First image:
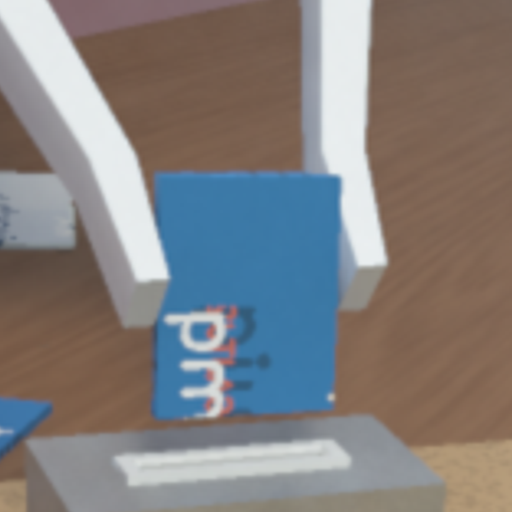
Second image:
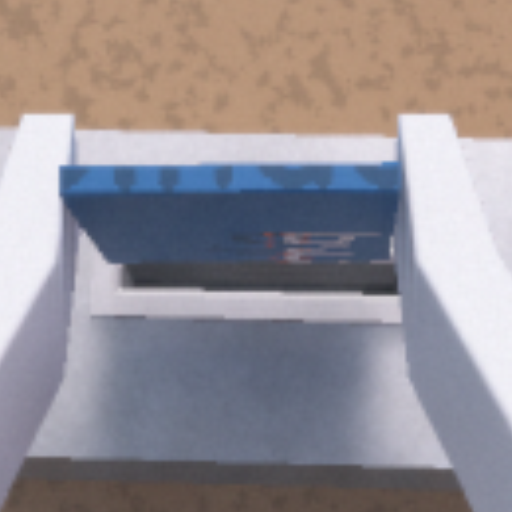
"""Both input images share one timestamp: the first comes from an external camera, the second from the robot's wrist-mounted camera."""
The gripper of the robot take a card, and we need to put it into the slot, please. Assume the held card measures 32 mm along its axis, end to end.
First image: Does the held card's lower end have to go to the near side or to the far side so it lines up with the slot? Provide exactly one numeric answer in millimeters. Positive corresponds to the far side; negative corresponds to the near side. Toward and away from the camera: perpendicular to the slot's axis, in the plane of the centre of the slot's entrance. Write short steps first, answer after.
Bottom at (243, 413), slot at (233, 457)
Gap along the axis ≈ 6.4 mm
Pushed straight in, it lands at (243, 458)
Its miss has a component of 1.5 px to the near side
Scale that way ≈ 2.54 px/mm
Offset = 1.5 / 2.54 = 0.6 mm
So: +0.6
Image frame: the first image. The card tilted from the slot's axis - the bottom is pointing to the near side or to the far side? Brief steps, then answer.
If it were straight, the card would be seen about 71° from end-on
It's seen about 73° from end-on
Its rear end leans 73 - 71 = 2° to the far side, so its bottom points to the near side
So: near side
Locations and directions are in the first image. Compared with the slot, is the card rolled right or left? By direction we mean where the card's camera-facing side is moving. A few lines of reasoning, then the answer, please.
Across its bottom, its midline runs from (153, 418) to (329, 408)
Matched to the slot, that would run from (153, 417) to (330, 409)
So it's rolled about 2° right
So: right
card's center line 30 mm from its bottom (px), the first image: (250, 189)
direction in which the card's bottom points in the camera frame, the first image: [-0.10, 0.94, 0.31]
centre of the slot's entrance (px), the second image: (260, 274)
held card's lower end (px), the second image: (247, 250)
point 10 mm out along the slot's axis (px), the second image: (258, 253)
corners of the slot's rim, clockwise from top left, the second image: (121, 254), (400, 261), (400, 294), (119, 287)
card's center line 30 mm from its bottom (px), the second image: (229, 183)
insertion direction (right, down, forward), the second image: [0.02, 0.21, 0.98]
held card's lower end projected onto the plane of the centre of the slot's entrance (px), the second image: (249, 263)
